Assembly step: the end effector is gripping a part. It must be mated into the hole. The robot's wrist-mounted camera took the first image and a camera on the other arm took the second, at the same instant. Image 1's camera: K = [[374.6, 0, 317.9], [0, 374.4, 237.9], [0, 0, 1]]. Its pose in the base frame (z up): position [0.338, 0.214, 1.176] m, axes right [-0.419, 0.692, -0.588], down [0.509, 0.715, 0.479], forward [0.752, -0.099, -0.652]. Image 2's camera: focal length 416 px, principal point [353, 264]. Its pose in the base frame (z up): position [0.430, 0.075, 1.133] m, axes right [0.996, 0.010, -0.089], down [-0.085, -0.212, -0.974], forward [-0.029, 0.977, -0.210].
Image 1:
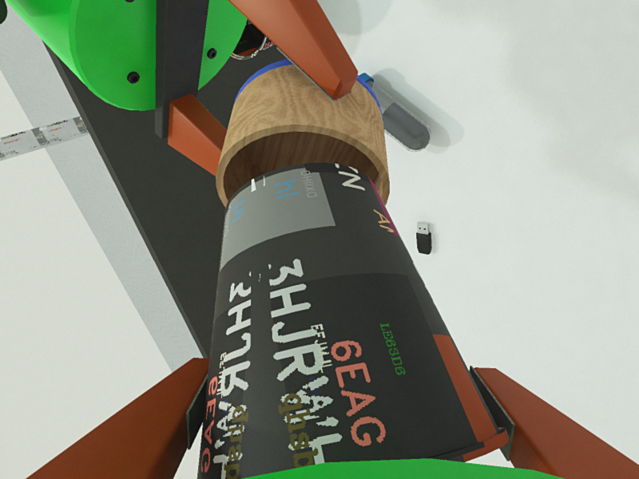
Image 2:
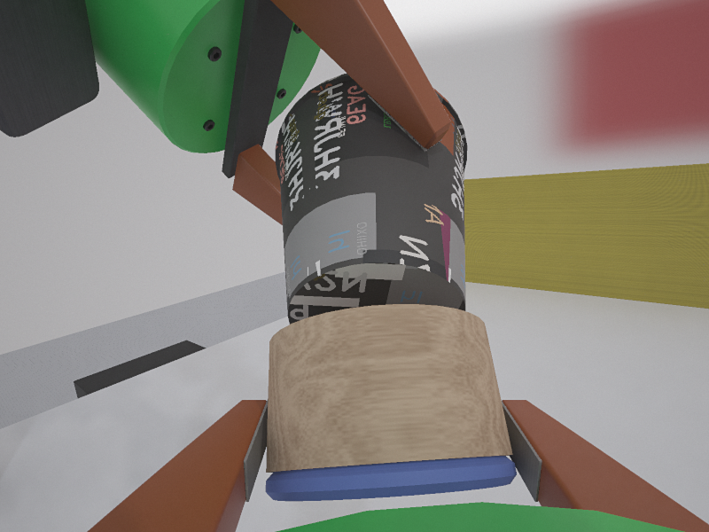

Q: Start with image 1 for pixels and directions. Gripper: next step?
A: Swing the part's tail end 13 degrees left and 8 degrees to the near side, pivoting on its leading end. Then slide it straight in.
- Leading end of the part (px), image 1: [302, 210]
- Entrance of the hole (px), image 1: [303, 194]
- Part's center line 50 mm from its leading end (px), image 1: [330, 361]
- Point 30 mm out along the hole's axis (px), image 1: [297, 269]
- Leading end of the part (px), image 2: [376, 320]
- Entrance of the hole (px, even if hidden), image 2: [376, 342]
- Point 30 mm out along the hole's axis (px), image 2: [368, 249]
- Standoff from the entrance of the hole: 6.7 mm
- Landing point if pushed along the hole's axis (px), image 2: [378, 342]
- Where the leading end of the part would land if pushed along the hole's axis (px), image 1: [303, 195]
